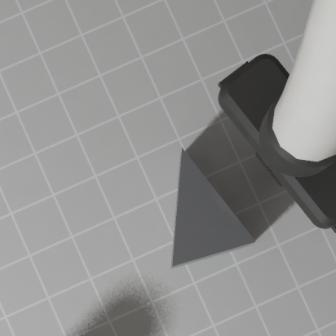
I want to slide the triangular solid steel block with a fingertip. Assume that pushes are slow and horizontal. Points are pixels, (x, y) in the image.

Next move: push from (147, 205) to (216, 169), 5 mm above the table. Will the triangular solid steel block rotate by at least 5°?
Yes

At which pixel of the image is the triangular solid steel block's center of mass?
(201, 221)

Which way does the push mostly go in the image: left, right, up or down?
right
